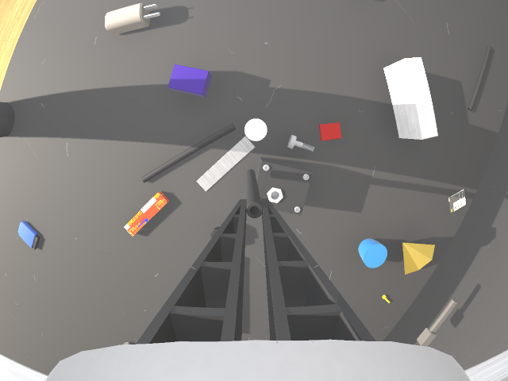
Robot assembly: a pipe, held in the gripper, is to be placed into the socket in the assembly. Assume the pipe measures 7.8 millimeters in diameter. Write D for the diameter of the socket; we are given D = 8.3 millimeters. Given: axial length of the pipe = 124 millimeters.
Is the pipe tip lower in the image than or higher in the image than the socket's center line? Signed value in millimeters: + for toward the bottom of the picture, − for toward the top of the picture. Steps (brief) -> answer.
Tip at (250, 173), socket at (275, 195)
Gap along the axis ≈ 9.8 mm
Pushed straight in, it lands at (250, 171)
Its miss has a component of 23.7 px toward the top of the picture
Scale that way ≈ 1.03 px/mm
Offset = 23.7 / 1.03 = 23.0 mm
So: -23.0
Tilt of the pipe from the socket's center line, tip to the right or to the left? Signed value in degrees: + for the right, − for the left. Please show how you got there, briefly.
Tip at (250, 173)
50 mm back along its center line: (251, 182)
If it were straight, that would be at (250, 183)
The difference has a component of 1.6 px to the right
At about 1.37 px/mm, that's 1.6 / 1.37 = 1.2 mm
Its rear end leans asin(1.2 / 50) = 1° that way, so its tip points to the left
So: -1
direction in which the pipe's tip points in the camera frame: [-0.03, -0.20, 0.98]
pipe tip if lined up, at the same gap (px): (276, 197)
